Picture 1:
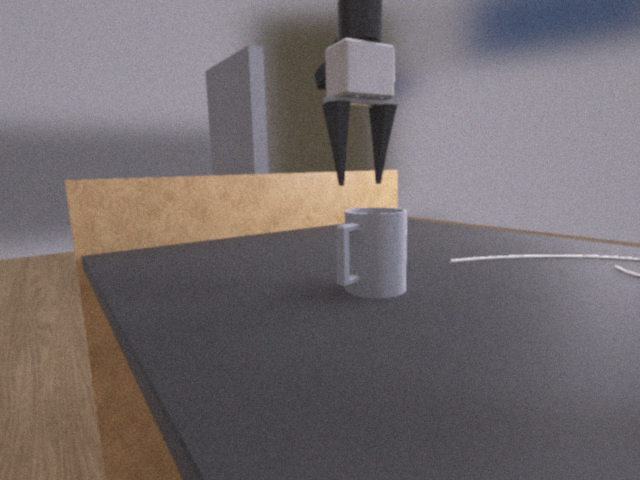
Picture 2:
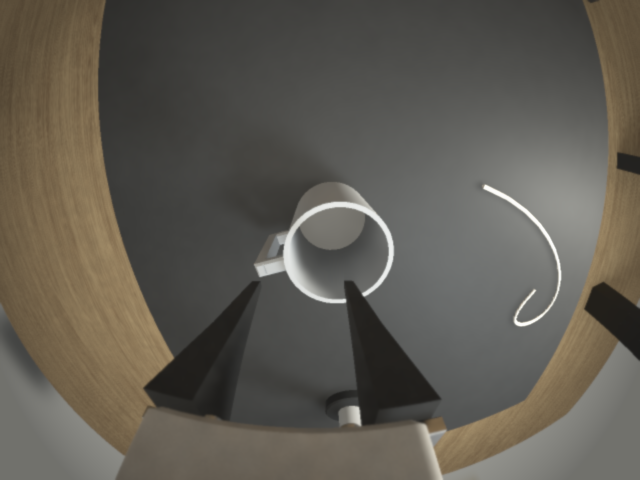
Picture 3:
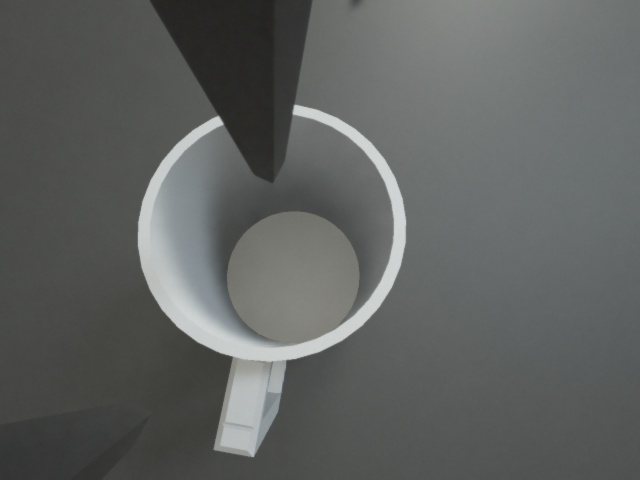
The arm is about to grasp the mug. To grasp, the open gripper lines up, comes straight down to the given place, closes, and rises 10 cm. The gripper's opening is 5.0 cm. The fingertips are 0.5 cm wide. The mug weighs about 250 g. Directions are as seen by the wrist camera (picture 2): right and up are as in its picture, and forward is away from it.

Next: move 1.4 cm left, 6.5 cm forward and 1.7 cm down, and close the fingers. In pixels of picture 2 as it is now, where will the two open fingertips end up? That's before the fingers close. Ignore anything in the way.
[263, 290] and [320, 290]

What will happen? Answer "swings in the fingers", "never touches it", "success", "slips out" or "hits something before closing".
hits something before closing
